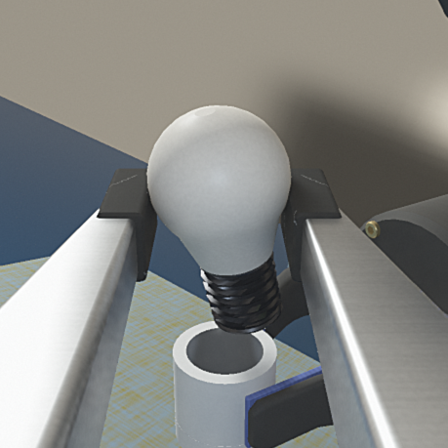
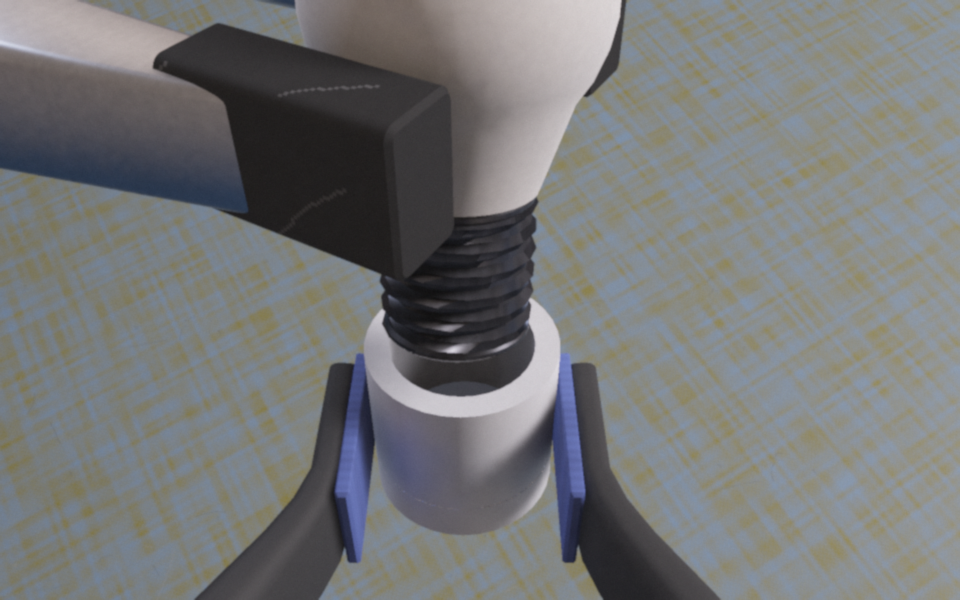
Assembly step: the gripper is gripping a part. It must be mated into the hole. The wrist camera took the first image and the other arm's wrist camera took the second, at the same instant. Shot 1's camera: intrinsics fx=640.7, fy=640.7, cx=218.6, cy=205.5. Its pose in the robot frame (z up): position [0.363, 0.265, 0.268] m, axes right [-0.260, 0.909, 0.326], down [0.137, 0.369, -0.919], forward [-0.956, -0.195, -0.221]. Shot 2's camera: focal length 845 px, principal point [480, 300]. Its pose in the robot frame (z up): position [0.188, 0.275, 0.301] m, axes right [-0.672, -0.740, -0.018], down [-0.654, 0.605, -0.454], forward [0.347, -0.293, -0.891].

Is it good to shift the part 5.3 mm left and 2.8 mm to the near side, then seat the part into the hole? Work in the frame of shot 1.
Not yet. Tilt the part's back end 11° right and 6° to the far side, pivoting on its leading end. Then make that move, and slide it straight in.
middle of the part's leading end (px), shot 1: [247, 312]
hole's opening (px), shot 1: [224, 349]
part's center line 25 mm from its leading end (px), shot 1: [228, 221]
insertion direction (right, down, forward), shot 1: [0.00, 0.91, 0.40]
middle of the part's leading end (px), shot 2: [456, 324]
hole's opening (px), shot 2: [462, 342]
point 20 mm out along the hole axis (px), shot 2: [459, 211]
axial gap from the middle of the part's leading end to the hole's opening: 8.6 mm
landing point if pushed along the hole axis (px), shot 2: [458, 377]
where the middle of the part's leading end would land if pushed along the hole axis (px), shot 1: [247, 342]

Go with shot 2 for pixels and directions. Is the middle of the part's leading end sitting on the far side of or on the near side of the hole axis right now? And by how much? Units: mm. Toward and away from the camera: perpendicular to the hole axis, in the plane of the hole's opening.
5.9 mm to the near side
